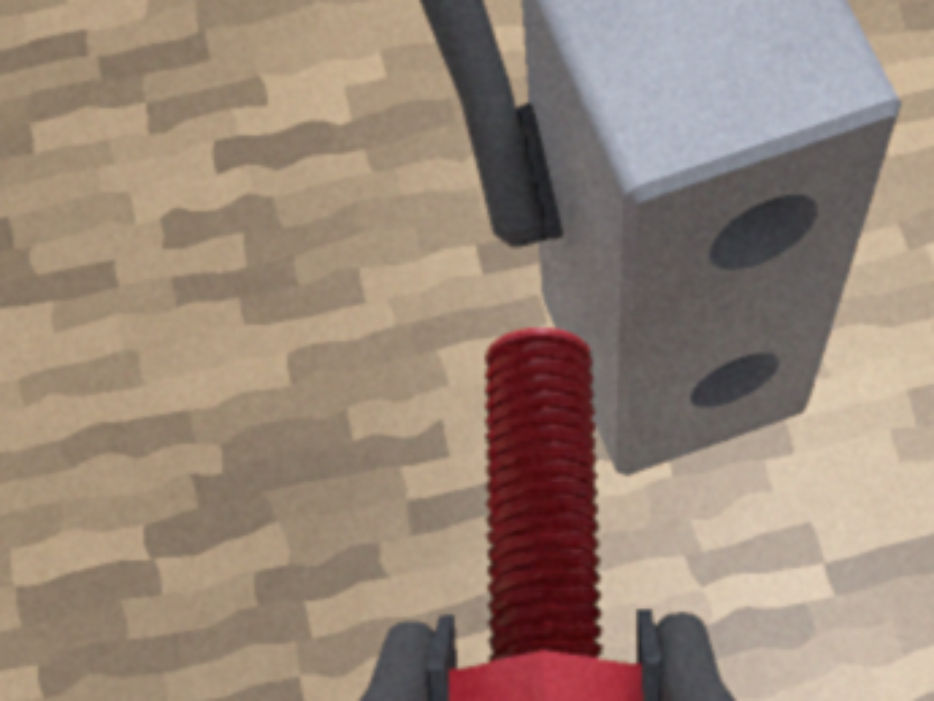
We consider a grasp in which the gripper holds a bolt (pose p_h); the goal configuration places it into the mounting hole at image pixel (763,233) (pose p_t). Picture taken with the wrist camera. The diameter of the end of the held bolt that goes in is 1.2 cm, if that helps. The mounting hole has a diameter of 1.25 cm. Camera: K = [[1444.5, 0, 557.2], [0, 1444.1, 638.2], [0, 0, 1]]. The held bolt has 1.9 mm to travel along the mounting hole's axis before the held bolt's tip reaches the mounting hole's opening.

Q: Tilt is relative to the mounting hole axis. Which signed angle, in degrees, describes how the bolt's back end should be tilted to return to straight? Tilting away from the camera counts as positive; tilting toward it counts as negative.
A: +5.5°
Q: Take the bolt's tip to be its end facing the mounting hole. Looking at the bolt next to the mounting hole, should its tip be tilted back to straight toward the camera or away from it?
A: Its tip should be tilted back toward the camera.
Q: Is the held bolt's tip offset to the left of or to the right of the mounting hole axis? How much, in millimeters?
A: Left, 27.1 mm
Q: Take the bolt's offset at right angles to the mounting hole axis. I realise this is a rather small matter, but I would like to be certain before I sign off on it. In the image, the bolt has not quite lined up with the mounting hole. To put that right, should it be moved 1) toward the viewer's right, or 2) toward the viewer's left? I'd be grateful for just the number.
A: 1
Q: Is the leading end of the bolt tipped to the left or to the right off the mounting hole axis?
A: Right
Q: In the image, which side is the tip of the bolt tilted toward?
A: Right
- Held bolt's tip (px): [538, 352]
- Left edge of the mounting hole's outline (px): [710, 259]
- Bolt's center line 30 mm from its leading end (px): [544, 613]
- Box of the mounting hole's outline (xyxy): [709, 194, 817, 269]
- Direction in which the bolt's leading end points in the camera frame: [-0.03, -0.95, 0.31]
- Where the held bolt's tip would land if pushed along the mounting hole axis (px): [532, 338]
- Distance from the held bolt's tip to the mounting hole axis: 27.2 mm
